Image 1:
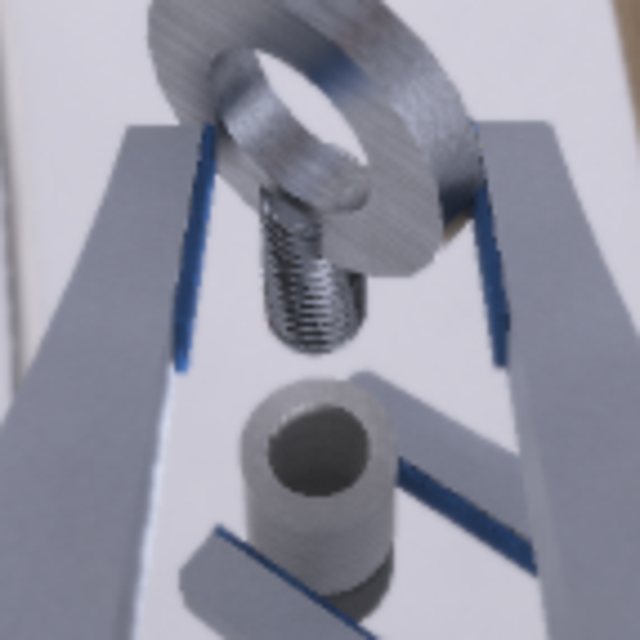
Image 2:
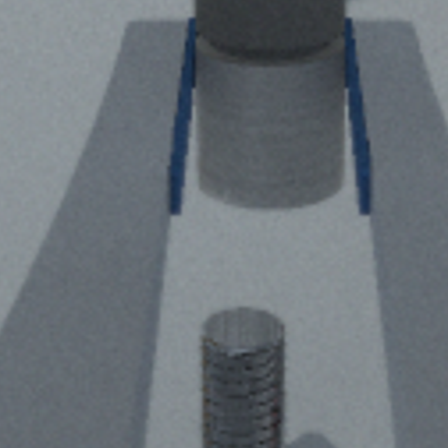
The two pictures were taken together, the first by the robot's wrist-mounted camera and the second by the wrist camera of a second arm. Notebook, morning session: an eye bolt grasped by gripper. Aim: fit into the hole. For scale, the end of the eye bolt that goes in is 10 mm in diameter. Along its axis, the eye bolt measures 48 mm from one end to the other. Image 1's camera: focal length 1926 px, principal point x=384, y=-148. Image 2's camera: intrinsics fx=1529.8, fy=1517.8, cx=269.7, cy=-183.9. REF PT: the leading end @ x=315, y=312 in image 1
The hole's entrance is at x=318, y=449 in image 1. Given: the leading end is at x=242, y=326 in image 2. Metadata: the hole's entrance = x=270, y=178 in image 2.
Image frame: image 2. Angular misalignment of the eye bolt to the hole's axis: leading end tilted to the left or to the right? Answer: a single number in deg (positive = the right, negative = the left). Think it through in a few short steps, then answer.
Leading end at x=242, y=326
10 mm back along its center line: x=243, y=406
If it were straight, that would be at x=243, y=406
The difference has a component of 0.0 px to the right
At about 8.68 px/mm, that's 0.0 / 8.68 = 0.0 mm
Its tail end leans asin(0.0 / 10) = 0° that way
Answer: 0
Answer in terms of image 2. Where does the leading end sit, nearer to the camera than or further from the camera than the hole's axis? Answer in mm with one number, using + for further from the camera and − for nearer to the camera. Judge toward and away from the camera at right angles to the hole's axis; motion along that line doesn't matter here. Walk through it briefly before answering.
Image 2: leading end at x=242, y=326, hole at x=270, y=178
Image 1: leading end at x=315, y=312, hole at x=318, y=449
Let g be the gap along the axis, d the offset away from image 2's camera, and s the offset to the right in image 2
s ≈ -3.1 mm
In image 2 it looks 16.6 mm out along the axis: 0.92 g - 0.4 d = 16.6
In image 1 it looks 12.6 mm out along the axis: 0.47 g + 0.58 d - 0.67 s = 12.6
Solving: g = 19.2 mm, d = 2.6 mm
Answer: 2.6
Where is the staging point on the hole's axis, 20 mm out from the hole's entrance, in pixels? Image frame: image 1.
x=316, y=345
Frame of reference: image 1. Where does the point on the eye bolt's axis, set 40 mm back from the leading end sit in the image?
x=309, y=48
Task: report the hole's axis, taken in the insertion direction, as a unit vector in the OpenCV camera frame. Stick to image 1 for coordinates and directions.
[-0.01, 0.71, 0.70]
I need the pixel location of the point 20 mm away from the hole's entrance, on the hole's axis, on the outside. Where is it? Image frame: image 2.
x=270, y=345
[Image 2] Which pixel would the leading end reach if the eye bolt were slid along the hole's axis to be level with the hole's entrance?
x=242, y=169
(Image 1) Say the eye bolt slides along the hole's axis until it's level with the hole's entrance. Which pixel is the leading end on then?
x=318, y=413
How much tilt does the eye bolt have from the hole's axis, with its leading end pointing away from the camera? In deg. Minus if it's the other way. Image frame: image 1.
0
